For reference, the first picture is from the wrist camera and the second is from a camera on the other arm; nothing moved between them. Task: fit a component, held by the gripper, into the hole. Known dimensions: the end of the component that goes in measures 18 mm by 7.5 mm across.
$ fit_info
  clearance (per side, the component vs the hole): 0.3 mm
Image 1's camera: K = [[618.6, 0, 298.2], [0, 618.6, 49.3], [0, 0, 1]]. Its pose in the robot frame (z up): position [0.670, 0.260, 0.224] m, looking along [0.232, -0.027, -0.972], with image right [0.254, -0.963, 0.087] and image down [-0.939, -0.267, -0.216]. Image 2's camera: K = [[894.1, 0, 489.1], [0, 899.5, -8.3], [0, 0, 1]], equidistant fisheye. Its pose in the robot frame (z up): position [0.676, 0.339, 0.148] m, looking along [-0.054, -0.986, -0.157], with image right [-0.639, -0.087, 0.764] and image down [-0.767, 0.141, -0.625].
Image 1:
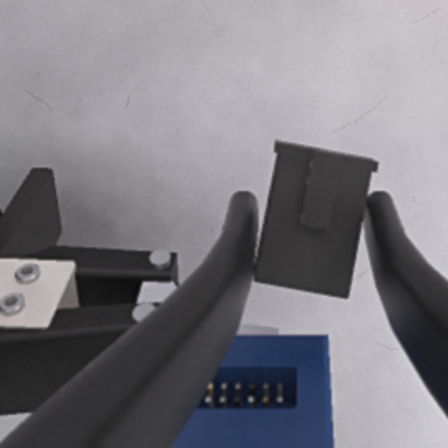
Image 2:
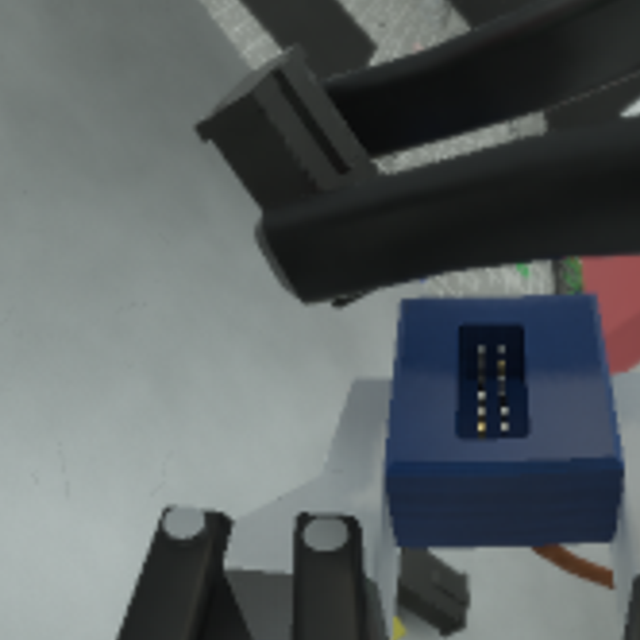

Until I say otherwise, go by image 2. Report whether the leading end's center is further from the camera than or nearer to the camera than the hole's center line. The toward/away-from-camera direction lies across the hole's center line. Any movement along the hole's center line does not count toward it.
Further
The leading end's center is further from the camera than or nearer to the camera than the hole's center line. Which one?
Further
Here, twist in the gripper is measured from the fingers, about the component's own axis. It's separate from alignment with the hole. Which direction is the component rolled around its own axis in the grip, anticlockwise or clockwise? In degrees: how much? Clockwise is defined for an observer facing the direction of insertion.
Anticlockwise, 3.2°
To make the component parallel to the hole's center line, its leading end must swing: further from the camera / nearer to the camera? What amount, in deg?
Further, 16.0°
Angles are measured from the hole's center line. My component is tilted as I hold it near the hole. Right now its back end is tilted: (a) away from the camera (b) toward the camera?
a
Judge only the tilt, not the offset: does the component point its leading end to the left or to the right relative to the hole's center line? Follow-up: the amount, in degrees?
Right, 29.5°
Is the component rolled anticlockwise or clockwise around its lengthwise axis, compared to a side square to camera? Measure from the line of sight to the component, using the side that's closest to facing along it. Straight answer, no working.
Clockwise
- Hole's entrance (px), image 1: [244, 387]
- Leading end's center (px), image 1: [299, 285]
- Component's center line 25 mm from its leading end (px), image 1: [325, 153]
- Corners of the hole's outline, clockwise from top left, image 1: [194, 366], [297, 366], [297, 409], [187, 409]
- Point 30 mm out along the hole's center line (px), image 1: [236, 258]
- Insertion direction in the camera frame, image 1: [0.00, 0.90, 0.44]
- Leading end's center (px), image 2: [375, 259]
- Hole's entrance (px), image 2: [491, 378]
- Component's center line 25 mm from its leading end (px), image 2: [251, 85]
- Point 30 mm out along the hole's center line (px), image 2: [485, 164]
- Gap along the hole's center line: 10.1 mm
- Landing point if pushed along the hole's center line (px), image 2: [382, 321]
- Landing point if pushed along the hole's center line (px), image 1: [299, 323]
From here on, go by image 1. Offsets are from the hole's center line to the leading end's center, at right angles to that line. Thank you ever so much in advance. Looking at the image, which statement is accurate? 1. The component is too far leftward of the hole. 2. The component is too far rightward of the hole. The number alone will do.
2
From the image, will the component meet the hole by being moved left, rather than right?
Yes
